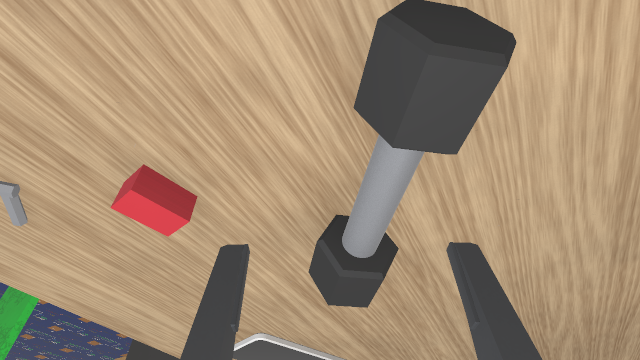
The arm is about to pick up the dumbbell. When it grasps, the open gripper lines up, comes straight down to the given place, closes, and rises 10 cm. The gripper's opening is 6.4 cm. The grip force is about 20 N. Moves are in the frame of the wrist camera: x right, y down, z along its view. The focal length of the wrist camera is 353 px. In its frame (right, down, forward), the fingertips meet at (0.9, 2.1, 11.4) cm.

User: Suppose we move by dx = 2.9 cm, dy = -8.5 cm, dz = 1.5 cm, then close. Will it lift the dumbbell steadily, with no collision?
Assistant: No

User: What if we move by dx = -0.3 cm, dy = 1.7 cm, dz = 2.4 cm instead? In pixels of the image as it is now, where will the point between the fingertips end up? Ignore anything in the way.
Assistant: (334, 278)

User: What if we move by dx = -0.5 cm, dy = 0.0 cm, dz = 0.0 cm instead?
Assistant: (333, 246)
